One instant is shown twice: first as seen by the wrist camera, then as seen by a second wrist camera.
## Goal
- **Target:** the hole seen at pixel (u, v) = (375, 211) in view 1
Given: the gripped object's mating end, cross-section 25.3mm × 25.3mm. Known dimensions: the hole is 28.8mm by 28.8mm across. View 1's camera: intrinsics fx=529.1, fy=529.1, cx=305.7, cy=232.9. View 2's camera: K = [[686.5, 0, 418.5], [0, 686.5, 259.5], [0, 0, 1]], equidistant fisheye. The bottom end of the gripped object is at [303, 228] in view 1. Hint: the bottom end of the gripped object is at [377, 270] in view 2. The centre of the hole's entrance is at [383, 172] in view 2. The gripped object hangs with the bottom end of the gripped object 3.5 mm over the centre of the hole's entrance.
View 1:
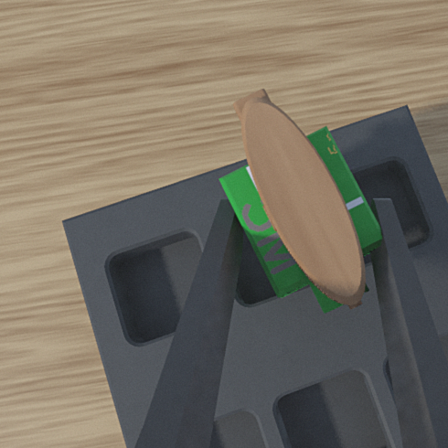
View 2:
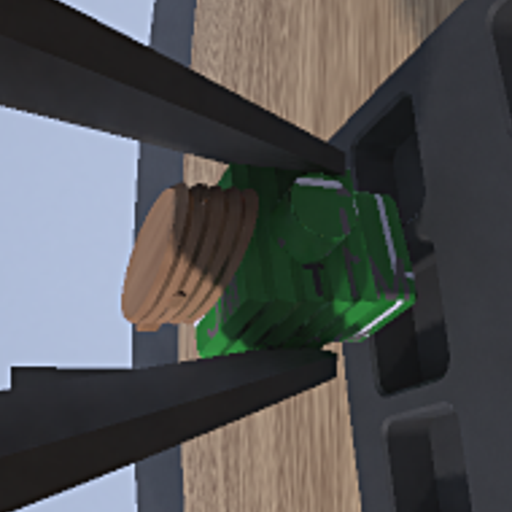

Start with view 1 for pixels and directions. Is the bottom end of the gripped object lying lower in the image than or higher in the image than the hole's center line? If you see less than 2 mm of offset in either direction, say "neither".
Lower

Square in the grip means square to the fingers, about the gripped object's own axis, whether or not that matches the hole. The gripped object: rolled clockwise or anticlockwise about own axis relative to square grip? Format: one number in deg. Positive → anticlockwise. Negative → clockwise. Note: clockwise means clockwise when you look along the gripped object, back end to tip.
26.9

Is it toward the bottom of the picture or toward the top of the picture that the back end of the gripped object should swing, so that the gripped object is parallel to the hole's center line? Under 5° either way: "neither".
neither

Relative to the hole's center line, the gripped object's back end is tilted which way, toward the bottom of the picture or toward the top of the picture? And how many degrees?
Down, 2.9°

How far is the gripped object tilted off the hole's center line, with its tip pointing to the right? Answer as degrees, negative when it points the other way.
0.7

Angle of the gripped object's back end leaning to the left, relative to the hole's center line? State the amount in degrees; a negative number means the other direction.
0.7

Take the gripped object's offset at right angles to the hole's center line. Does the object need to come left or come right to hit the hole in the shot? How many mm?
Right, 23 mm

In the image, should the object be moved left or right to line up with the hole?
Right

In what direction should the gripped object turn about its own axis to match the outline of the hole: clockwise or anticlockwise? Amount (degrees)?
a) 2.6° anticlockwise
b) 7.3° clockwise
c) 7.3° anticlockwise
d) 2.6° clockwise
b

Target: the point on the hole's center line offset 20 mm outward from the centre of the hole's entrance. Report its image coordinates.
[385, 196]

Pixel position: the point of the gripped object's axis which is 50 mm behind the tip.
[302, 198]

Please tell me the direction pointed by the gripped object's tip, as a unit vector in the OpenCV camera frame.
[0.00, 0.12, 0.99]

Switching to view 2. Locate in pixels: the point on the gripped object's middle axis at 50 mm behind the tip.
[151, 261]

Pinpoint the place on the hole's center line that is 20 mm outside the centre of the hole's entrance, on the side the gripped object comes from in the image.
[304, 161]

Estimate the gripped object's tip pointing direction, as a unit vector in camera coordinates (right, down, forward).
[0.81, 0.04, 0.59]

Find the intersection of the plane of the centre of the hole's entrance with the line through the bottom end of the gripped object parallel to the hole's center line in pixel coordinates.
[391, 271]

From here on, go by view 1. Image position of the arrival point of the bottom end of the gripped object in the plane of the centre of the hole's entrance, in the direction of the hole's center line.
[303, 230]

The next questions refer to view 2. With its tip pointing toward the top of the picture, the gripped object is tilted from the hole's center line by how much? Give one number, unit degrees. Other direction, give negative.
0.5
